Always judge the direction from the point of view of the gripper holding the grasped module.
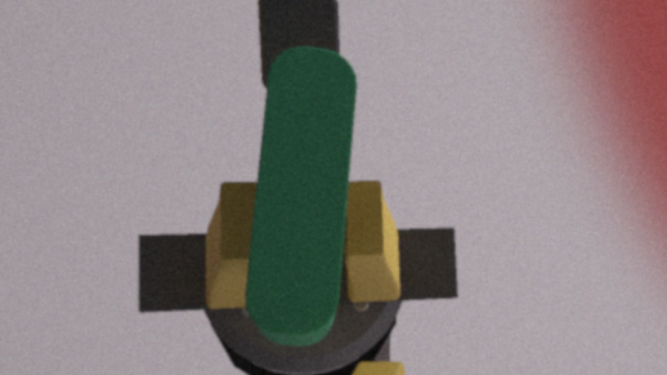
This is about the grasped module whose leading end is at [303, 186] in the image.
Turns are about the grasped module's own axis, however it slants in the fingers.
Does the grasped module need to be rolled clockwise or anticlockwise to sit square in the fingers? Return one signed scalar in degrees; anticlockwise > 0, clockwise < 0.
-6
